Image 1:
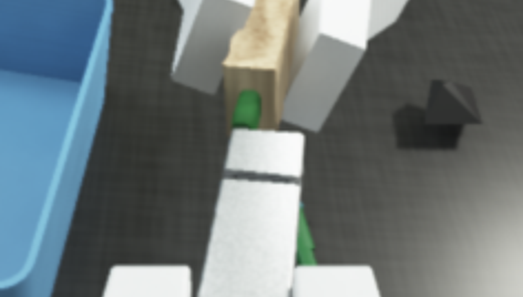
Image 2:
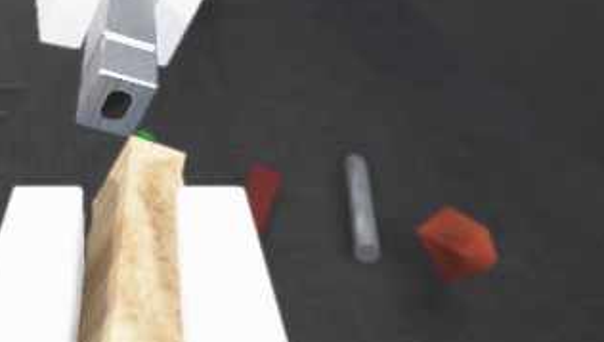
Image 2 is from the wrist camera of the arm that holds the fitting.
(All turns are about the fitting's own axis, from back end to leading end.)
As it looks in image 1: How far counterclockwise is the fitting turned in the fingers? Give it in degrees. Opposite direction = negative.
22
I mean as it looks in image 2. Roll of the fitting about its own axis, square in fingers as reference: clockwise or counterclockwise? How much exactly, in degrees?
clockwise, 22 degrees
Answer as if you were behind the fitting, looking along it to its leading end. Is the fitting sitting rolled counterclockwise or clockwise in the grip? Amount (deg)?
clockwise, 22 degrees
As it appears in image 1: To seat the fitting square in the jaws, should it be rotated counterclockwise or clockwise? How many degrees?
clockwise, 22 degrees
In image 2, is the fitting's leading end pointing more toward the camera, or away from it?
away
